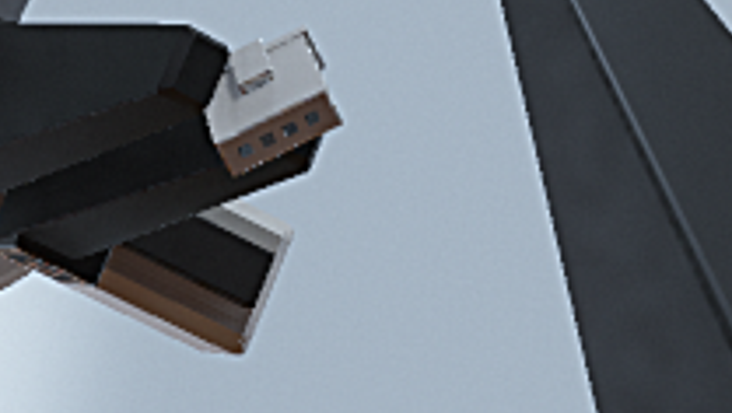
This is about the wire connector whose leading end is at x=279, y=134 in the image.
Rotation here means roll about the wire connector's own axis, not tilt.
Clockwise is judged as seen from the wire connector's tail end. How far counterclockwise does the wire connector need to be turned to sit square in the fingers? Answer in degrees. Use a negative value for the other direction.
-31
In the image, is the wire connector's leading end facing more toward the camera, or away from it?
Toward
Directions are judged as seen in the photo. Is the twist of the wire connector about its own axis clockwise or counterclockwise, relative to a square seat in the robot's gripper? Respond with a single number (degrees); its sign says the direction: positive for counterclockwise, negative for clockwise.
-31
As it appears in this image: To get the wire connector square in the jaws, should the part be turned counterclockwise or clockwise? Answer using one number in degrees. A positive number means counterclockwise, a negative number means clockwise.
31
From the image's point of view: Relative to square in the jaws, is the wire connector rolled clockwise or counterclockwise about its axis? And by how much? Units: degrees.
Clockwise, 31 degrees
